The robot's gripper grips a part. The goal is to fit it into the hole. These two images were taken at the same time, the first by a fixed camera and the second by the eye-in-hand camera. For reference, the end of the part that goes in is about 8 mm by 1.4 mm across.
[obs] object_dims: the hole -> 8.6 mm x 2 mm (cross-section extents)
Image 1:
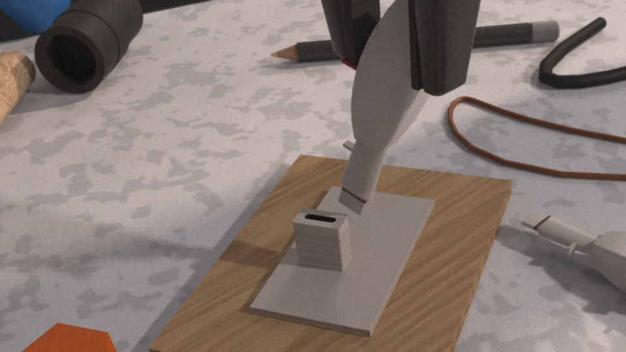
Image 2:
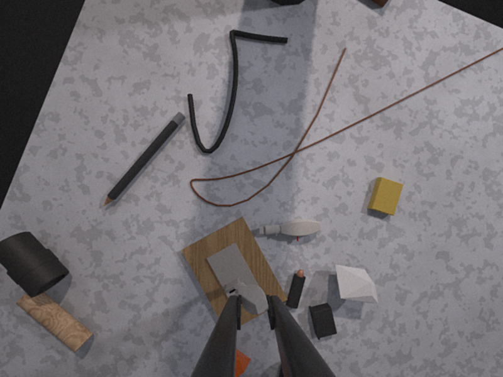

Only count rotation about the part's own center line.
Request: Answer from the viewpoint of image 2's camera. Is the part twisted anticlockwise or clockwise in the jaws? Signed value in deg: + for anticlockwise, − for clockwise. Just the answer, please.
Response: 17
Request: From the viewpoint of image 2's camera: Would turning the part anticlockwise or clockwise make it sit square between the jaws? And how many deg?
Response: Clockwise, 17°
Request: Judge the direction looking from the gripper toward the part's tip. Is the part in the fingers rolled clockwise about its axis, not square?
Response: No
